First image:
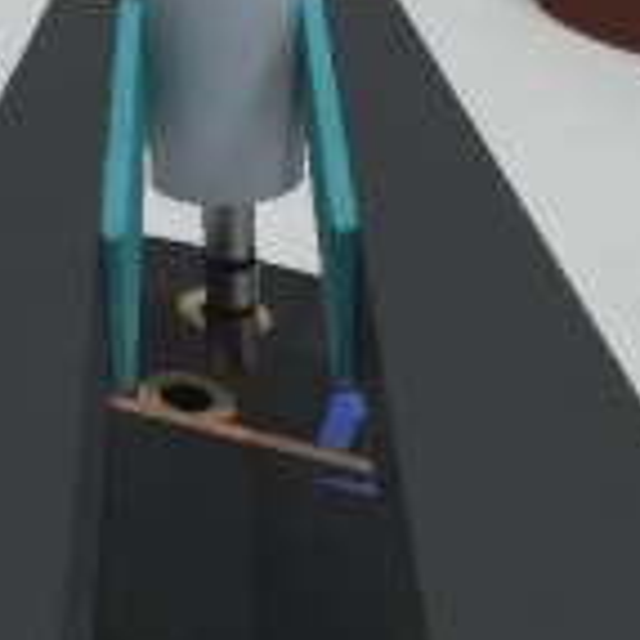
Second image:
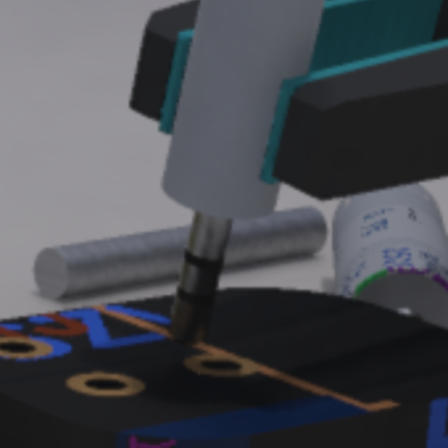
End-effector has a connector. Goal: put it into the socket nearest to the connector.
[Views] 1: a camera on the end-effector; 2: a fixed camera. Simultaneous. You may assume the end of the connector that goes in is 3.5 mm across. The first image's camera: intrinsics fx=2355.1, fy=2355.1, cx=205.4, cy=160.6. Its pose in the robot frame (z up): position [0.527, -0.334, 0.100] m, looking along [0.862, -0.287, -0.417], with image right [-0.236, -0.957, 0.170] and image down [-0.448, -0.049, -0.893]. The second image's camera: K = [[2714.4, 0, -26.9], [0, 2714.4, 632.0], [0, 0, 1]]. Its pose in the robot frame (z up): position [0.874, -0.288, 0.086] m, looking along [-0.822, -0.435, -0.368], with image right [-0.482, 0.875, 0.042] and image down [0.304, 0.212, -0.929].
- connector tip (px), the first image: (234, 366)
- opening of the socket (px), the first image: (186, 398)
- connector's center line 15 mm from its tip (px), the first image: (226, 161)
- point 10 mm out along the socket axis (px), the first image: (212, 269)
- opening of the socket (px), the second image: (221, 365)
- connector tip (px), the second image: (185, 339)
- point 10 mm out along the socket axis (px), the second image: (229, 255)
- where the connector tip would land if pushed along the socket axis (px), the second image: (184, 361)
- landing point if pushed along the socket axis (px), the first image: (228, 392)
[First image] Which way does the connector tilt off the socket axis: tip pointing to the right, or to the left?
right
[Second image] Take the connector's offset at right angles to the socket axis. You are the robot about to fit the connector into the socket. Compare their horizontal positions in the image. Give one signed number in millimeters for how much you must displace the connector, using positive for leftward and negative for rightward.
-3.3 mm
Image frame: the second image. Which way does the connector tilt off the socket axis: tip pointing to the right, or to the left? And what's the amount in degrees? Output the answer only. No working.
7.9° left
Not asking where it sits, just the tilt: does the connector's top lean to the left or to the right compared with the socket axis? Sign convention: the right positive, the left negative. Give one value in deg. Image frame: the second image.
7.9
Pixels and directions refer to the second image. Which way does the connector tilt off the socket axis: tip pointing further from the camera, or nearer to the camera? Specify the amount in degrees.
9.3° further
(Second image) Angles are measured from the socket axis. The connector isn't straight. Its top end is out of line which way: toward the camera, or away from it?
toward
